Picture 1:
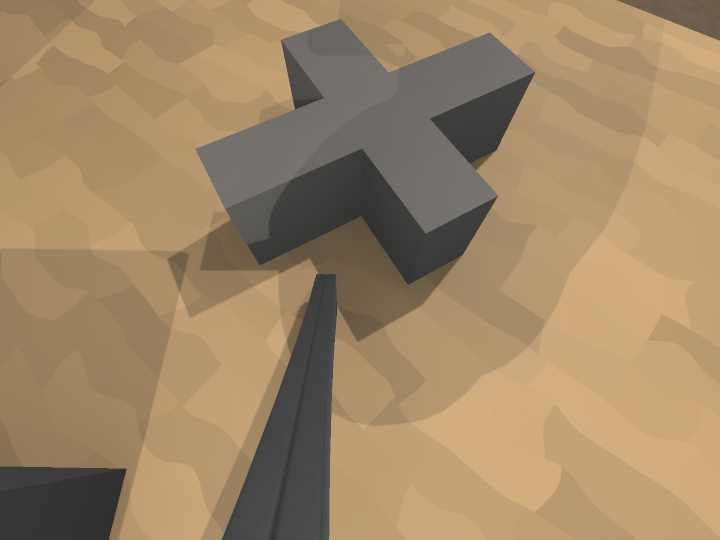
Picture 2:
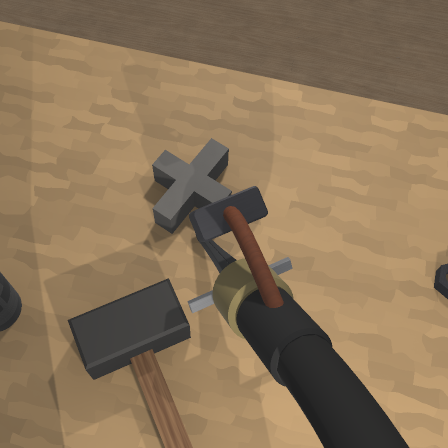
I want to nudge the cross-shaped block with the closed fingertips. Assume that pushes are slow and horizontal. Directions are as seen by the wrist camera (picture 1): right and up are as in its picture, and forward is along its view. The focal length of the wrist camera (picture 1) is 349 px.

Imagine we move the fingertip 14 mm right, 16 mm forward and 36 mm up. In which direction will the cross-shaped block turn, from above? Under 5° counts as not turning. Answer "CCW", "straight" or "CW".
straight
